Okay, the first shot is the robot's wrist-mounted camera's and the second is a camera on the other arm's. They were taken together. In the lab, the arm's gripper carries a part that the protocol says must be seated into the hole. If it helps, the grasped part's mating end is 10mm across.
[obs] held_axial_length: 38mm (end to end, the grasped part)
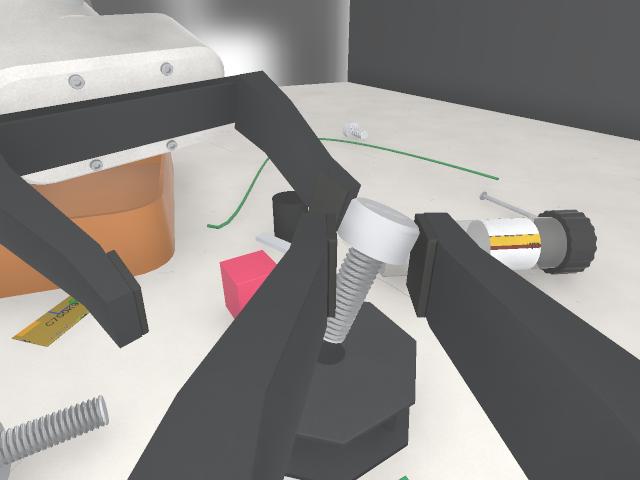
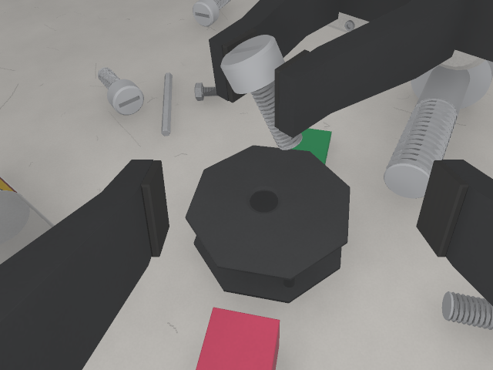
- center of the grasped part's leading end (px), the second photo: (290, 141)
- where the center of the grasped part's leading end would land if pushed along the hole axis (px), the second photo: (288, 179)
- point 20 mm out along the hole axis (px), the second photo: (262, 165)
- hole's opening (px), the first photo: (328, 350)
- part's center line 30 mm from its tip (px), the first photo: (374, 239)
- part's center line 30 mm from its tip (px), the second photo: (256, 71)
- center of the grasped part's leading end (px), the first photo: (328, 332)

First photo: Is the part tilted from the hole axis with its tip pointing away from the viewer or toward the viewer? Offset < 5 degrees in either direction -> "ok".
toward

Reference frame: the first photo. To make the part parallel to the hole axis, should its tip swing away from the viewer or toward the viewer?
away
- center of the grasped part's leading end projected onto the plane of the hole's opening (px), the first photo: (327, 385)
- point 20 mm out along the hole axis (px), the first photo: (329, 302)

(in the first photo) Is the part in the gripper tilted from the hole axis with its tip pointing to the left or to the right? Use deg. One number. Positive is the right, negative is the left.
-22

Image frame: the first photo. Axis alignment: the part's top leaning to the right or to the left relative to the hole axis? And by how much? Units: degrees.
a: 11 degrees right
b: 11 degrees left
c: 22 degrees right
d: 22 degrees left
c

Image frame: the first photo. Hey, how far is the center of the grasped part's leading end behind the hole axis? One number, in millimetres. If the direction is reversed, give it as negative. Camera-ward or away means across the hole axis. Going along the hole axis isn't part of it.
-15

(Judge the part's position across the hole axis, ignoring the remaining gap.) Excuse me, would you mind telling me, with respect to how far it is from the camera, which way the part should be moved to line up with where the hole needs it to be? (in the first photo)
Farther from the camera
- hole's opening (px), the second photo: (263, 199)

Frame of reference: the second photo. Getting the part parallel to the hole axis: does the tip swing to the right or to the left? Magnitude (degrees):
left, 23 degrees

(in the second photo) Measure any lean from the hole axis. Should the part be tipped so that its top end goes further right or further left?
right

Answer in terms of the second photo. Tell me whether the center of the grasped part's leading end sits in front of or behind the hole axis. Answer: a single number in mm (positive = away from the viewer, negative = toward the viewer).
11

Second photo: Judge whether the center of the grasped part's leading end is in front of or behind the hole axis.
behind
